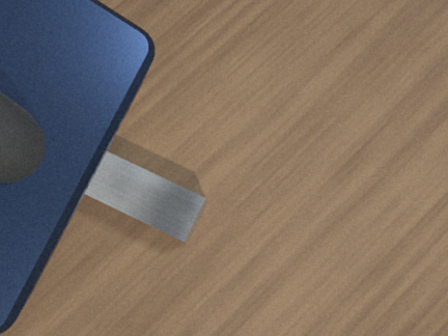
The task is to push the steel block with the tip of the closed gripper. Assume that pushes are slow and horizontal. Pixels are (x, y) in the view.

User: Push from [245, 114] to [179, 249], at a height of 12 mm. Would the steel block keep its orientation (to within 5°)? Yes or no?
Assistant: No
